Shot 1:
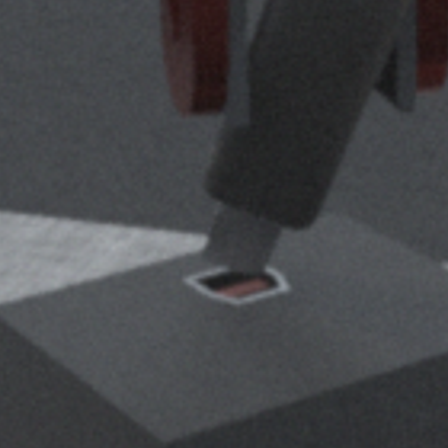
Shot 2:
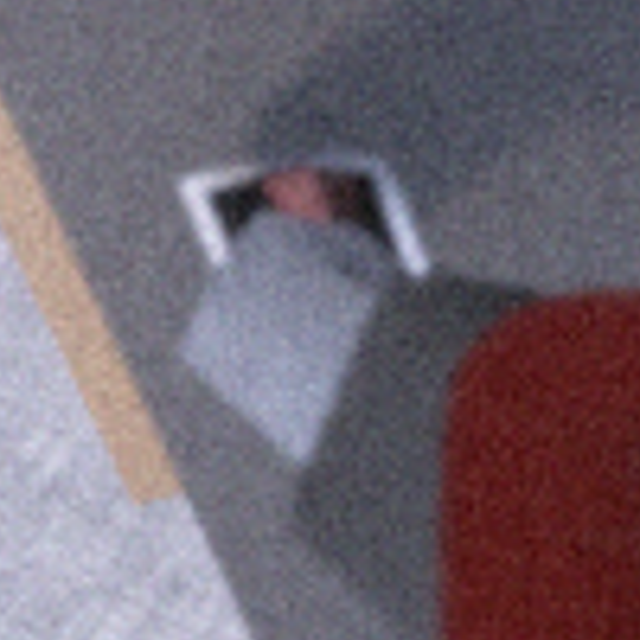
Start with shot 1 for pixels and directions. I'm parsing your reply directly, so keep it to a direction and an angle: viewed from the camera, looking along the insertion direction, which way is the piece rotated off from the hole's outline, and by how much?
counterclockwise 44°
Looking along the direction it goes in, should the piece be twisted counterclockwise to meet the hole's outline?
No.
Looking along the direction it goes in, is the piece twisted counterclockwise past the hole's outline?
Yes.
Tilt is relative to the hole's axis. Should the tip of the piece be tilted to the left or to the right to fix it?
The tip should be tilted to the right.
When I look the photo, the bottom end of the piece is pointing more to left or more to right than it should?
left
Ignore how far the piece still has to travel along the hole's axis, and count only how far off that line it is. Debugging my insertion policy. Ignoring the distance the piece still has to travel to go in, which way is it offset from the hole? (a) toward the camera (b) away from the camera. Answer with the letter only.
b
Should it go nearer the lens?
Yes
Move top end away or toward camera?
away
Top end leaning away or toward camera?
toward
